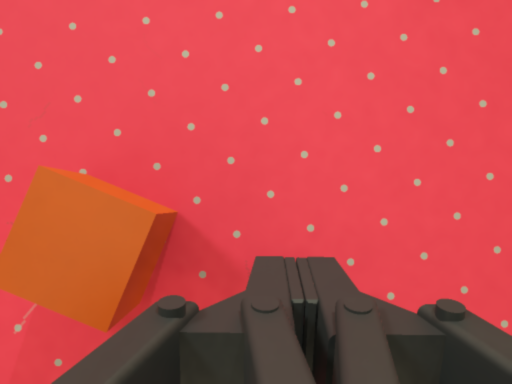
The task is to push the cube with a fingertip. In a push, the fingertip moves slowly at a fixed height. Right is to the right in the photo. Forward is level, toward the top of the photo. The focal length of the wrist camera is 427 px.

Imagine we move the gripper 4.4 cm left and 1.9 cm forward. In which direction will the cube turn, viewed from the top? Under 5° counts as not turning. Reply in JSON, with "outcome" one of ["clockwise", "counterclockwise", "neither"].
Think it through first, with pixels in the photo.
The push goes from (293, 297) to (100, 214).
In the photo, it goes mostly left.
The center of mass is at (95, 242).
The push's line passes above the center of mass.
Pushing left, above the center of mass, turns it counterclockwise.
Answer: {"outcome": "counterclockwise"}
